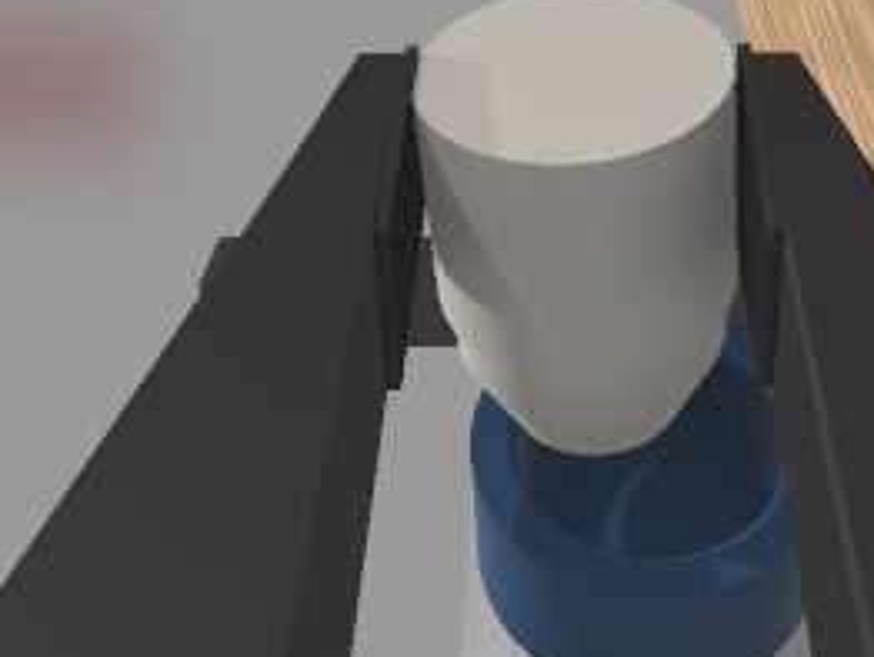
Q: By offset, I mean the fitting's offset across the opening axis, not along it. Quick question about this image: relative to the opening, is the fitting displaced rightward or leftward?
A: It's displaced leftward.

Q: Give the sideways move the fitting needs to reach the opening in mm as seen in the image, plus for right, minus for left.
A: +6.0 mm

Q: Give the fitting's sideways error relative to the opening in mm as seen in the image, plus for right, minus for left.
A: -6.0 mm

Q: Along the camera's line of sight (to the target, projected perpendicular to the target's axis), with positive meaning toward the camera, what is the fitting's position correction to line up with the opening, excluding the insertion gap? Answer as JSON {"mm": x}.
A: {"mm": 2.6}

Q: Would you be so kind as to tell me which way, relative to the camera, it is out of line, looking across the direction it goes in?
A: Away from the camera

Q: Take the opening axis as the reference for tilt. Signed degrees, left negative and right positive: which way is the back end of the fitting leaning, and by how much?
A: -4°

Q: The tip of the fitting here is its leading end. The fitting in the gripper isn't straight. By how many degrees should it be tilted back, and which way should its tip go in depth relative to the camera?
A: 6°, tip away from the camera
